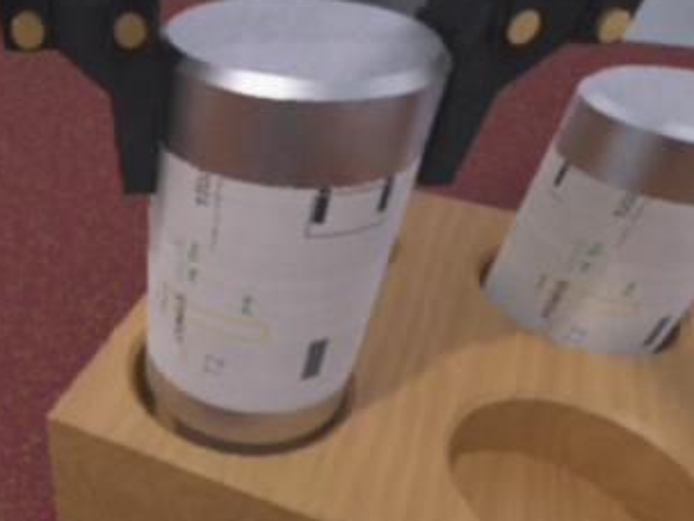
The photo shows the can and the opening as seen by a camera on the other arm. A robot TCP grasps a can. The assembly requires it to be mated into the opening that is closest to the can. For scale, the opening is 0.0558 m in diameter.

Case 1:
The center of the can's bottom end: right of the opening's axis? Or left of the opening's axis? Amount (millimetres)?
Right, 1.0 mm

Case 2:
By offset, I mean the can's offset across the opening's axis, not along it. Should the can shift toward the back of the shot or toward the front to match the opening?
Toward the back

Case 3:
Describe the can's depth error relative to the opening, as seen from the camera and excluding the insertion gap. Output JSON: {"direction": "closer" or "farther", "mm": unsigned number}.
{"direction": "closer", "mm": 3.3}

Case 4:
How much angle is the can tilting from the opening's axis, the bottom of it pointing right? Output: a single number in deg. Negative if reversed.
1
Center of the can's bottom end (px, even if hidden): x=242, y=374
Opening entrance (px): x=239, y=369
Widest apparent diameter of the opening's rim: 216 px
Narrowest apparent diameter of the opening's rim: 141 px
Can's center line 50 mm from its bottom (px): x=273, y=194
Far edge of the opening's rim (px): x=251, y=307
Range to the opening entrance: 17.2 cm
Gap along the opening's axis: 1.3 mm
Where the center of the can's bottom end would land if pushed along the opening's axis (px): x=242, y=378
